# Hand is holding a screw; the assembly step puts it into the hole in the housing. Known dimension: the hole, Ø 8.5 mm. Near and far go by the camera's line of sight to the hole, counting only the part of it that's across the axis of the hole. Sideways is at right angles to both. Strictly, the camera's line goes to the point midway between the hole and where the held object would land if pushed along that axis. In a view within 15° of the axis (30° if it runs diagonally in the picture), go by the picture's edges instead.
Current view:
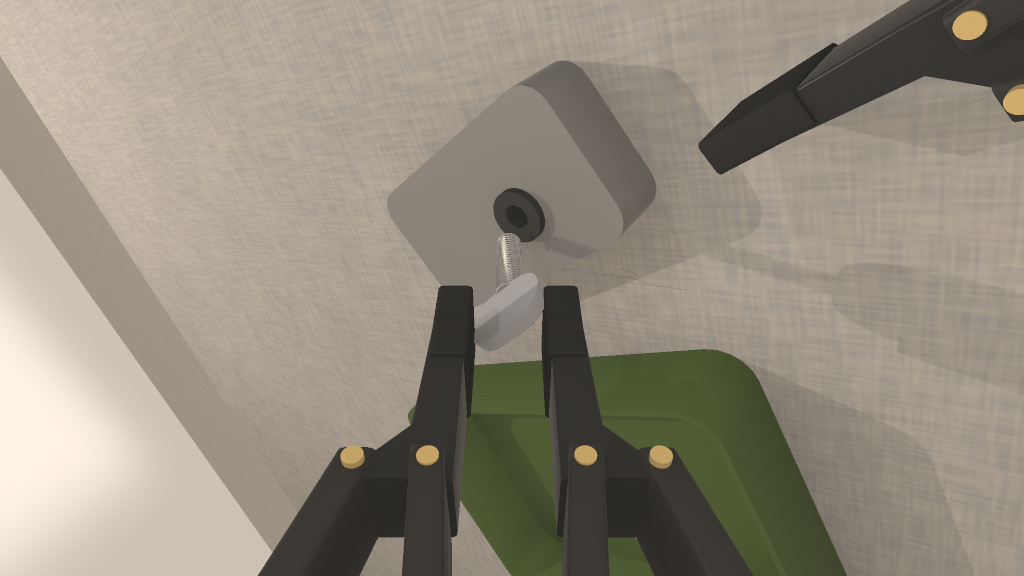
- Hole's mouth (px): (516,217)
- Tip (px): (509,242)
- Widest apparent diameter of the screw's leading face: 23 px
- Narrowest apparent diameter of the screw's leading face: 19 px
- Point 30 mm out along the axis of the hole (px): (460,264)
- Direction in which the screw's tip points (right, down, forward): [0.00, -0.60, 0.80]
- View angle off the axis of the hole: 47°
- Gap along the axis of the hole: 4.2 mm
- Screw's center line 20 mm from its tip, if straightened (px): (472,273)
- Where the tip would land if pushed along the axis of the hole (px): (516,236)
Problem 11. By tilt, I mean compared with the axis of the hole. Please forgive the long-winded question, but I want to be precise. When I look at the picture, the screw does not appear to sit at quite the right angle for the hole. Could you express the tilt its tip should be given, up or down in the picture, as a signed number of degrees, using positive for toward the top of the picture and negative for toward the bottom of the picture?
-24°
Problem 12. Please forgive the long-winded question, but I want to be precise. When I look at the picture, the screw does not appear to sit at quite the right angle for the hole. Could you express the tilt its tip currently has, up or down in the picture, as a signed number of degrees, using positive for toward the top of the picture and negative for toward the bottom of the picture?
+24°
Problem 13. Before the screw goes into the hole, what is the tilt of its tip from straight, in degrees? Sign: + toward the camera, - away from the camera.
-26°
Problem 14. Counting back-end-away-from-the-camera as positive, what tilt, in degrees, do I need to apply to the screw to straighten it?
26 degrees
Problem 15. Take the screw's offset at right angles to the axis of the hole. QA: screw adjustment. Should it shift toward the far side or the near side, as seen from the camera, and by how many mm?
Near side, 5.9 mm
